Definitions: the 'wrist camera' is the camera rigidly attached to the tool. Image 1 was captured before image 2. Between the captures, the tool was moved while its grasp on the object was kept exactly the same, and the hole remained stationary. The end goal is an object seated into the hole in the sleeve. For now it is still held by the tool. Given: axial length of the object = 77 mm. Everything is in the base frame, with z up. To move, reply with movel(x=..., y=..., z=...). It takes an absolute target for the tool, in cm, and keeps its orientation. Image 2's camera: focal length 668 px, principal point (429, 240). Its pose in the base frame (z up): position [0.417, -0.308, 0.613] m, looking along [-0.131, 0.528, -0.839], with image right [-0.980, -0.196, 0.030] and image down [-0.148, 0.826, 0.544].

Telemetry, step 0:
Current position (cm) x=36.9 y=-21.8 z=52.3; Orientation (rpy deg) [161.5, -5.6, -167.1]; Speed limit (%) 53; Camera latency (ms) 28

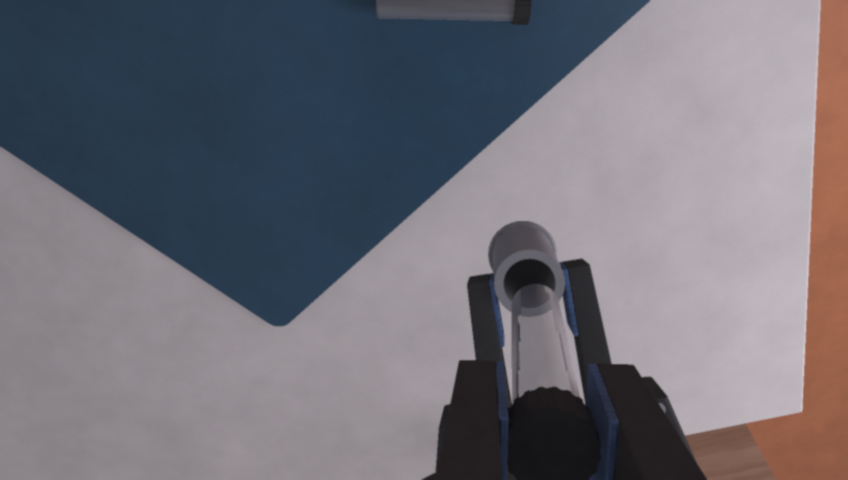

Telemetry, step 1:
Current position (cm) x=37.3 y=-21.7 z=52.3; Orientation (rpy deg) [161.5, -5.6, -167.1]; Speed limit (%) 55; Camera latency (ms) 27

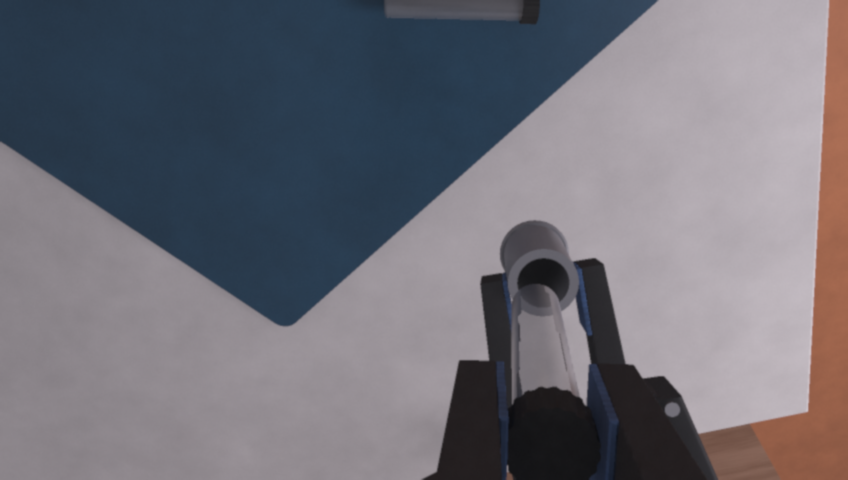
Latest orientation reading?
[161.5, -5.6, -167.1]
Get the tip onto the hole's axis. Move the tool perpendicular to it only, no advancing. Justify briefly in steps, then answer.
Now at x=37.3 y=-21.7 z=52.3
Move by x=-0.4 y=-0.1 z=0.0
x: 37.3 - 0.4 = 36.9
y: -21.7 - 0.1 = -21.8
z: 52.3 + 0.0 = 52.3
Final answer: movel(x=36.9, y=-21.8, z=52.3)
